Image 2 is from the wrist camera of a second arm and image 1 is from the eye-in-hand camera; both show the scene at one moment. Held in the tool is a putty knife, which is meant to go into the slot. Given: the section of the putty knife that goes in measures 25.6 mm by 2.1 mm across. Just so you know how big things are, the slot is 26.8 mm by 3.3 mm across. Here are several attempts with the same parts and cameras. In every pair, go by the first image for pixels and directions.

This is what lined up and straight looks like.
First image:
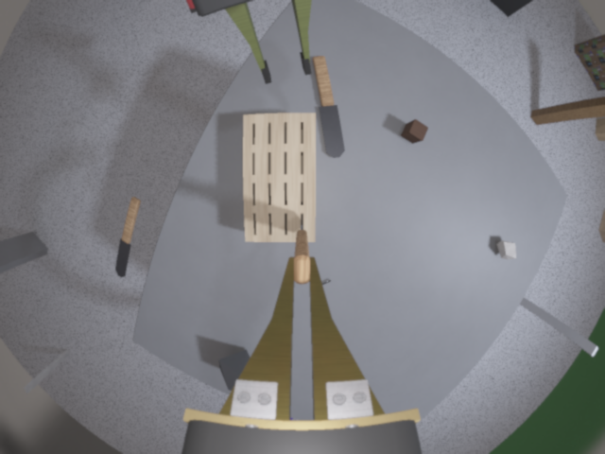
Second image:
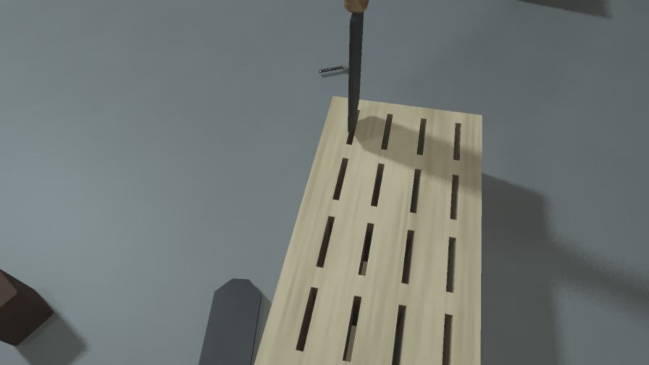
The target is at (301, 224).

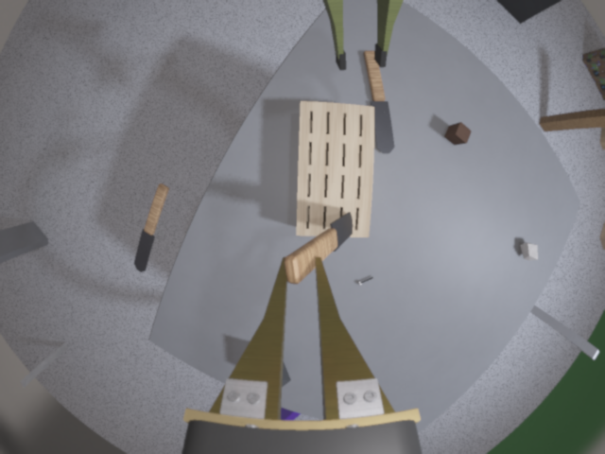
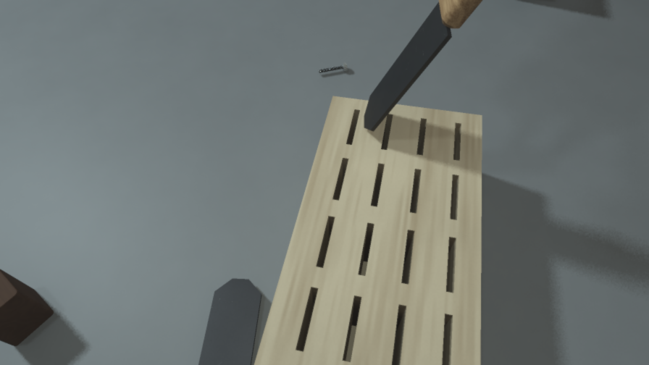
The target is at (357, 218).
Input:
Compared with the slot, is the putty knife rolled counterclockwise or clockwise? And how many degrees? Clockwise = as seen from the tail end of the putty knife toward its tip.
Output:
Counterclockwise, 9°
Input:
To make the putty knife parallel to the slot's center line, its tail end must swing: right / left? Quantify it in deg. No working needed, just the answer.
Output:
Right, 25°
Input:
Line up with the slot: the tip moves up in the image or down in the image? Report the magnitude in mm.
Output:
Up, 3 mm
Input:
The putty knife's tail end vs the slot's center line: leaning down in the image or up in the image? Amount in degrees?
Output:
Down, 2°
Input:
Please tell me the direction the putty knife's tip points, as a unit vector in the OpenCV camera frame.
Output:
[0.42, -0.22, 0.88]
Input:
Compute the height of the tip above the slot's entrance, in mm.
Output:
2 mm

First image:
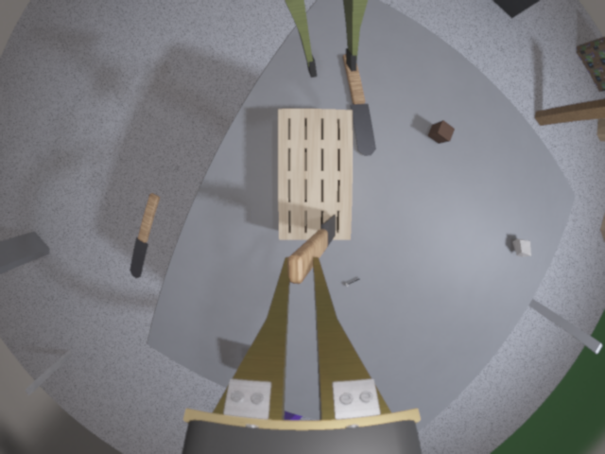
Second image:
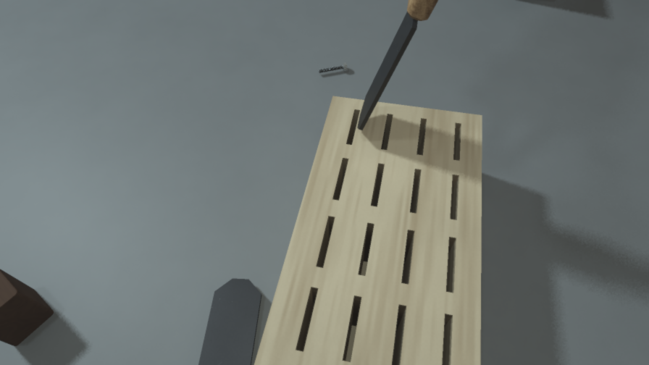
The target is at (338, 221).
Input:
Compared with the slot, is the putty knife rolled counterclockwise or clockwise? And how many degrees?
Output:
Counterclockwise, 1°
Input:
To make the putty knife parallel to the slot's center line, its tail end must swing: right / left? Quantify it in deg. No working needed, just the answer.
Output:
Right, 17°
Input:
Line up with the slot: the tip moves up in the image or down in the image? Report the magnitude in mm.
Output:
Up, 2 mm
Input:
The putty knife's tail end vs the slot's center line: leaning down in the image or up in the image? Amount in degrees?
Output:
Down, 1°
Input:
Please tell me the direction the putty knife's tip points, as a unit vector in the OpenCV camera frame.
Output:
[0.29, -0.20, 0.94]
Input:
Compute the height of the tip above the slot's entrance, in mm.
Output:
2 mm
